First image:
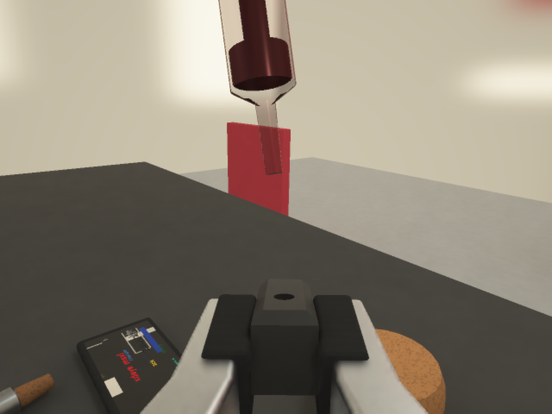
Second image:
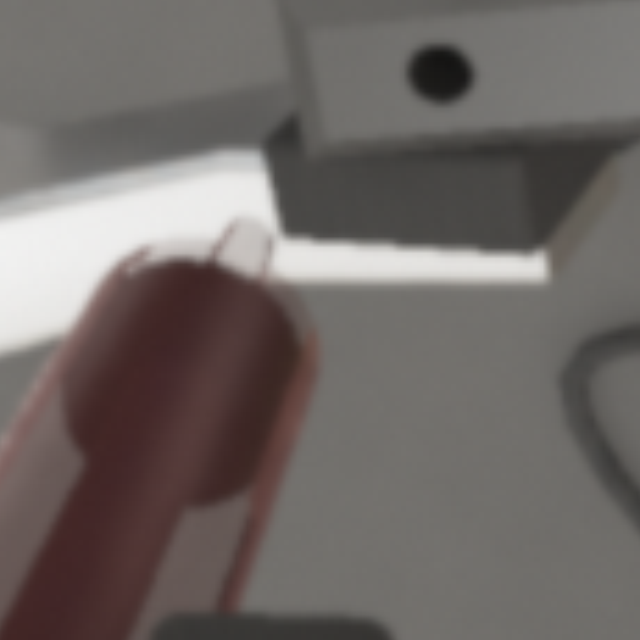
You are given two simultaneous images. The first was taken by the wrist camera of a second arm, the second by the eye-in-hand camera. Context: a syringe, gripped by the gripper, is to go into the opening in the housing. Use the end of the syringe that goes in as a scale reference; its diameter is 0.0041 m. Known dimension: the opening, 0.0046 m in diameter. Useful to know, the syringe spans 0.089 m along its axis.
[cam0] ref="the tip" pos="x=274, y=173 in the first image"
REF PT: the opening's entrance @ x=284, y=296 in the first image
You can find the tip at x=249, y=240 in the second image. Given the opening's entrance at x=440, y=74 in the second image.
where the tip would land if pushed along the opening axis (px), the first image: x=274, y=307
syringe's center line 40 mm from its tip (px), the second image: x=105, y=547
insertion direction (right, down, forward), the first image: [0.00, 1.00, 0.07]
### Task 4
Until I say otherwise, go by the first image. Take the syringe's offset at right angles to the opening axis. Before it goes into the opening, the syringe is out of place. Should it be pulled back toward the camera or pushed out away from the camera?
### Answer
Pushed out
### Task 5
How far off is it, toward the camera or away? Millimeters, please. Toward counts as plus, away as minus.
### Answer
+7.4 mm
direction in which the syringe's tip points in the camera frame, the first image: [0.13, 0.99, 0.00]
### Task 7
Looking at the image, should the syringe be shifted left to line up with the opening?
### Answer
No
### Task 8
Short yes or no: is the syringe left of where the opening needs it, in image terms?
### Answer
Yes
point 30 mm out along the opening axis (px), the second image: x=368, y=288
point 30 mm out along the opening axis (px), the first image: x=284, y=159
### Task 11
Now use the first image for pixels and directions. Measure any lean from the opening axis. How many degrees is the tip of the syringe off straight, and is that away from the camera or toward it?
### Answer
3.9°, toward the camera
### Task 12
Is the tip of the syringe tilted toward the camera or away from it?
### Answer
toward
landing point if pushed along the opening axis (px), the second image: x=328, y=58
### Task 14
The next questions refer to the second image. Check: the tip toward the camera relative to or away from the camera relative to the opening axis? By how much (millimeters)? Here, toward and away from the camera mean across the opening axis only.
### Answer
away, 1.8 mm
